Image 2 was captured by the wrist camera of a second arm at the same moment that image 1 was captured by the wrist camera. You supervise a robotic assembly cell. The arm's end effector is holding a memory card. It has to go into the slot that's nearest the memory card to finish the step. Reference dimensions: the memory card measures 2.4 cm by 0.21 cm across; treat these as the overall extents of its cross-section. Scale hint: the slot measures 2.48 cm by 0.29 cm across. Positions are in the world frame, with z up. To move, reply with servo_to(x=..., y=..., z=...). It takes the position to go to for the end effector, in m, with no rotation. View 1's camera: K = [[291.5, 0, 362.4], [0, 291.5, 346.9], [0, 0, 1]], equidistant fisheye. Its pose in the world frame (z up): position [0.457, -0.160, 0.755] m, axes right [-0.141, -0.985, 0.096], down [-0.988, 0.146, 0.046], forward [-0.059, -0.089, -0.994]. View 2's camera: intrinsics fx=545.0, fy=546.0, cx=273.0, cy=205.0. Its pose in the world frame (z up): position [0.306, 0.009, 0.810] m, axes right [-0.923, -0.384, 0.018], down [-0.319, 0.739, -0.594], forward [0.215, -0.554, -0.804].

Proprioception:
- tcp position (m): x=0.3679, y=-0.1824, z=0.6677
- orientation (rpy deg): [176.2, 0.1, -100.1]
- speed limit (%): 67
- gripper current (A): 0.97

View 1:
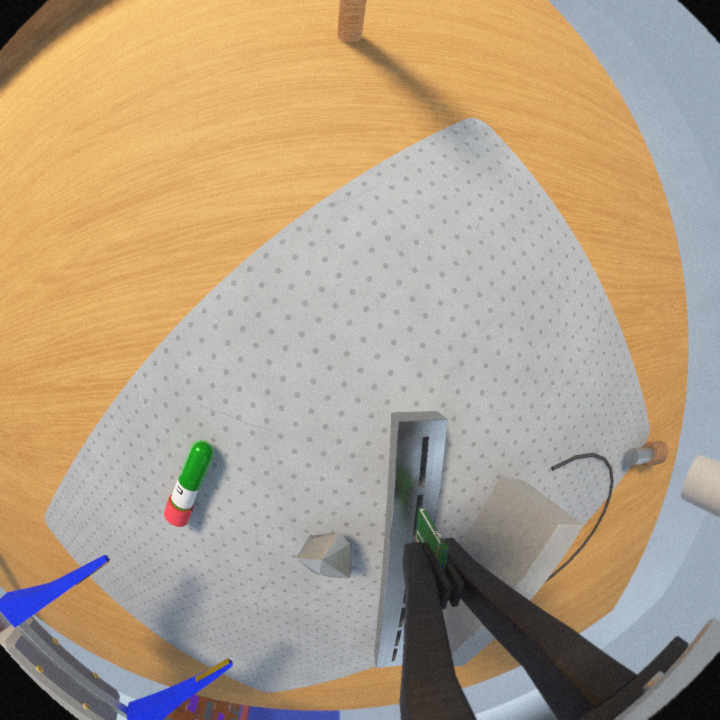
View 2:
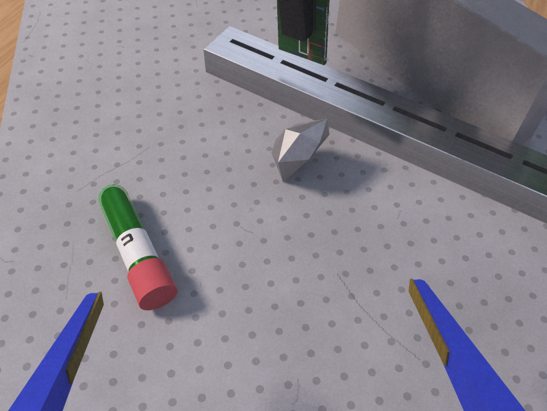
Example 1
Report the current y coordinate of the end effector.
-0.1824 m
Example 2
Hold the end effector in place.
servo_to(x=0.3679, y=-0.1824, z=0.6677)
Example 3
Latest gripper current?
0.97 A
